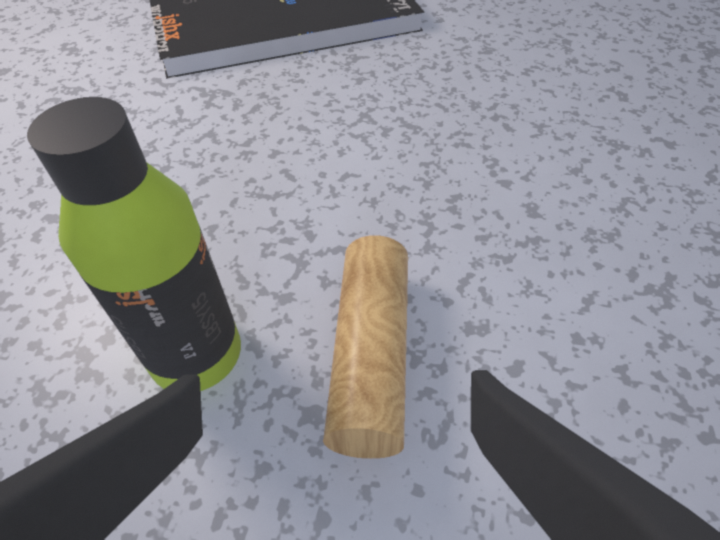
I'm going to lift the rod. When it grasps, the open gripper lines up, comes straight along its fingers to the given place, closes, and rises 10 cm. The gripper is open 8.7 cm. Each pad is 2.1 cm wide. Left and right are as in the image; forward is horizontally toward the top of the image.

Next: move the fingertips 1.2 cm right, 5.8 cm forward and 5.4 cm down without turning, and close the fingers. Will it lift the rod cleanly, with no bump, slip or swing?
Yes.

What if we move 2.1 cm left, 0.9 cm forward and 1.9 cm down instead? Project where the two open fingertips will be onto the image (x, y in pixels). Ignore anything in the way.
(160, 404) and (400, 401)

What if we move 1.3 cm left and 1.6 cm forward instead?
(172, 362) and (425, 358)

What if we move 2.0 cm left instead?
(139, 407) and (407, 402)

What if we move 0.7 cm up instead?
(196, 397) and (473, 393)

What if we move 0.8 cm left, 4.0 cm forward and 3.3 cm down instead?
(220, 351) and (427, 347)

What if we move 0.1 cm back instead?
(200, 409) and (470, 405)

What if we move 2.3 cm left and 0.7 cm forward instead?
(135, 387) and (397, 383)

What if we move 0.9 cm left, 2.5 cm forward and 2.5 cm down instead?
(206, 372) and (429, 368)
